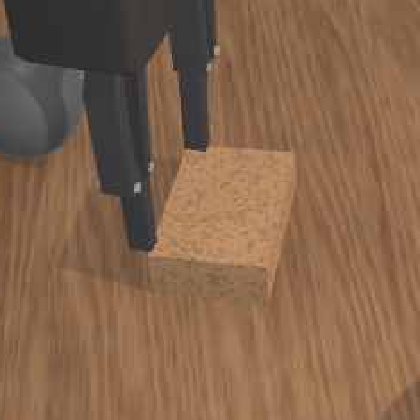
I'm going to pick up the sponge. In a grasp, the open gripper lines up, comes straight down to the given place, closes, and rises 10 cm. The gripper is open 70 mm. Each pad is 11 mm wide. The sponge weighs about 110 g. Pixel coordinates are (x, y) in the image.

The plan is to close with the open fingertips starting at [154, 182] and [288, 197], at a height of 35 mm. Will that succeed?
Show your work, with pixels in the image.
Way in: clear.
Between the pads: nothing. They close 10 mm short of it.
Answer: No.
